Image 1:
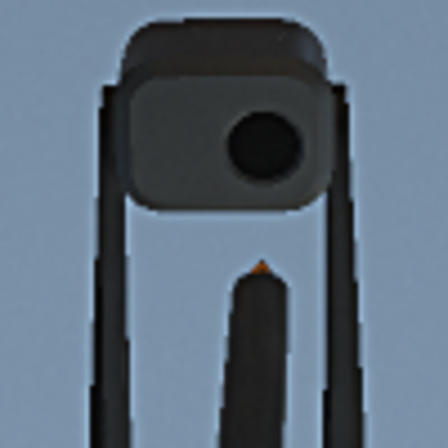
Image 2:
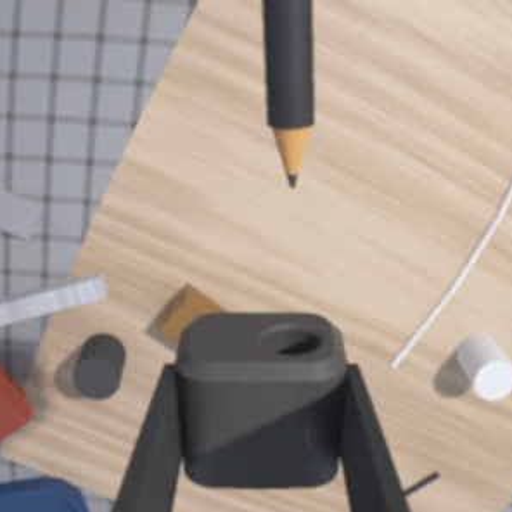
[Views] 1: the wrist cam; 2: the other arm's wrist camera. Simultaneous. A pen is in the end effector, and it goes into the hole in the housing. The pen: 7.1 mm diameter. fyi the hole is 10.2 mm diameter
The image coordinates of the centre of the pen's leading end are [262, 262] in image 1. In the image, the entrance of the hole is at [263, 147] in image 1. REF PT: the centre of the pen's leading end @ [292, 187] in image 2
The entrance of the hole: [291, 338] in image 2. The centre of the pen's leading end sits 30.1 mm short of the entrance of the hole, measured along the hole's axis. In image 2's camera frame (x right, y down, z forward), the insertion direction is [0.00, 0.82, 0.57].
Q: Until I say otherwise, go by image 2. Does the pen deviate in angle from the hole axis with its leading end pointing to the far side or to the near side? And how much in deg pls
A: far side, 3°

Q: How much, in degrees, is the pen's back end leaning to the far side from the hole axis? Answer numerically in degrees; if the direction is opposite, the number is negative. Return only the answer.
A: -3

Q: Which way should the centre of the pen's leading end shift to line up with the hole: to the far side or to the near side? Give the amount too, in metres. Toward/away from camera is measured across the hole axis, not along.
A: far side, 0.0064 m
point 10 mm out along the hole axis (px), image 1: [264, 168]
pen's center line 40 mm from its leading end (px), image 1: [253, 408]
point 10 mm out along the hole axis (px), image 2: [292, 288]
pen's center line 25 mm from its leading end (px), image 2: [288, 27]
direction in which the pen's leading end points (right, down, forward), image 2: [0.04, 0.79, 0.62]
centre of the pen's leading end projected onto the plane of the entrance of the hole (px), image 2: [289, 356]
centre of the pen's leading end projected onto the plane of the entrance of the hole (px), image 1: [258, 189]
